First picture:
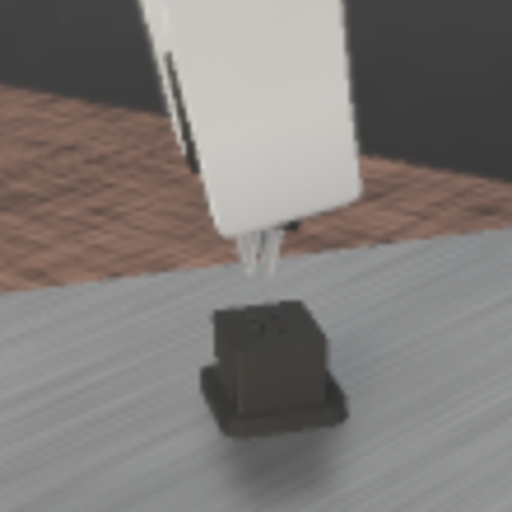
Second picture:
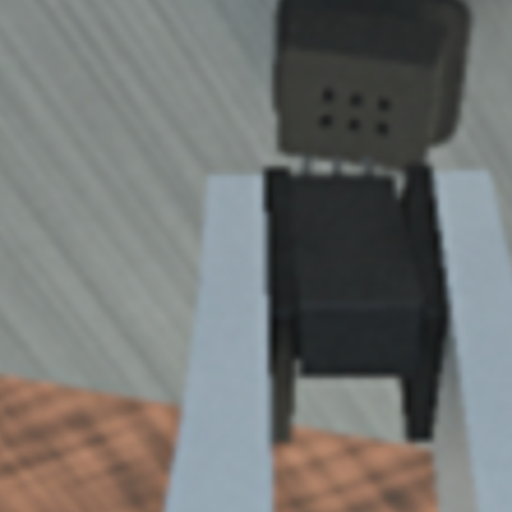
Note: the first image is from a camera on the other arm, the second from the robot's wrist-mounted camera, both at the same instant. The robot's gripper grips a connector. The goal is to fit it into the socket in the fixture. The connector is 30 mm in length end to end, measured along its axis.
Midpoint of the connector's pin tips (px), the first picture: (253,261)
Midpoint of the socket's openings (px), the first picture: (268,325)
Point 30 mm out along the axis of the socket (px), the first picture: (254,73)
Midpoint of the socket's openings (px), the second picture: (353,112)
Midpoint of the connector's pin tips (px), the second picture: (335,174)
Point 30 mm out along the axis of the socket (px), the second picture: (286,320)
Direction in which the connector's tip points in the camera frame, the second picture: [0.00, -0.47, 0.88]
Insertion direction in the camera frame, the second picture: [0.23, -0.62, 0.75]
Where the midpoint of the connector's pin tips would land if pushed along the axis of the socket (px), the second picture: (351,124)
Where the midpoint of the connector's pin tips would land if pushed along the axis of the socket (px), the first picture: (257,326)
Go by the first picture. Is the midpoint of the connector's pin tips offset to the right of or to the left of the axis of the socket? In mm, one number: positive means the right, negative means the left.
-1.3
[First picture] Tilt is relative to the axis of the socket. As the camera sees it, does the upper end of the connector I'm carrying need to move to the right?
No
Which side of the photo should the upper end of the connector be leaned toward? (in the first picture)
The left.
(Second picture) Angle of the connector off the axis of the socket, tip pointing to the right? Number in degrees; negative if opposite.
-10
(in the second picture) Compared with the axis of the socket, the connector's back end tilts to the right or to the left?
Right
